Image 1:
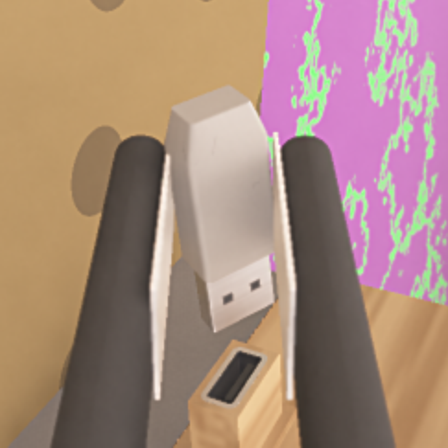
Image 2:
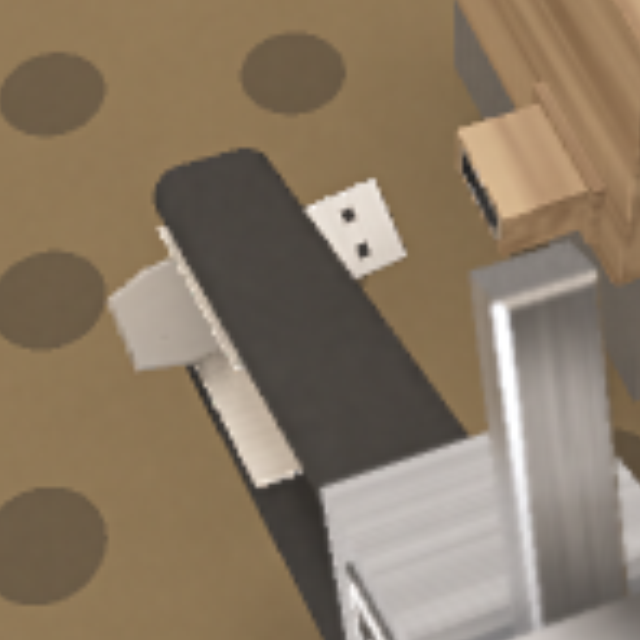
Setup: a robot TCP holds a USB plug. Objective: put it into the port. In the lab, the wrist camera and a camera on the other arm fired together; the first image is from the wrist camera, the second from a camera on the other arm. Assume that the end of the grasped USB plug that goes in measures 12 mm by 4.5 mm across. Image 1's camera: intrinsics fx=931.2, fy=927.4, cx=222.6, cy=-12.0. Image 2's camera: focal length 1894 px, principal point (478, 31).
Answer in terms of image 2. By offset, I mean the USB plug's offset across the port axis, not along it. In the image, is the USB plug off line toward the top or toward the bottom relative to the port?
Toward the top

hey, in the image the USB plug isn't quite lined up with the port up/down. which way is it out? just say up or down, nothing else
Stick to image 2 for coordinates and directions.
up

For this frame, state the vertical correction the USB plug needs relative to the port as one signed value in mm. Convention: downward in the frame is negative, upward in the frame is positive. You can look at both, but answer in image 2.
-0.8 mm

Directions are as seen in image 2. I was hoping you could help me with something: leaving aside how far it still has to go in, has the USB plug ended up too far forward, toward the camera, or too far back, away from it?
forward

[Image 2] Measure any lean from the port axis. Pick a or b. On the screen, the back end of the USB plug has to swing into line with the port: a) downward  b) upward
b

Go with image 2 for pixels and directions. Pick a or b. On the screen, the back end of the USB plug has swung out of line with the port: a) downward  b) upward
a

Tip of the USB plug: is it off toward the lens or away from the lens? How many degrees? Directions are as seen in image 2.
Away from the lens, 2.6°

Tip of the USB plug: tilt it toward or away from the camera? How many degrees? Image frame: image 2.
Toward, 2.6°
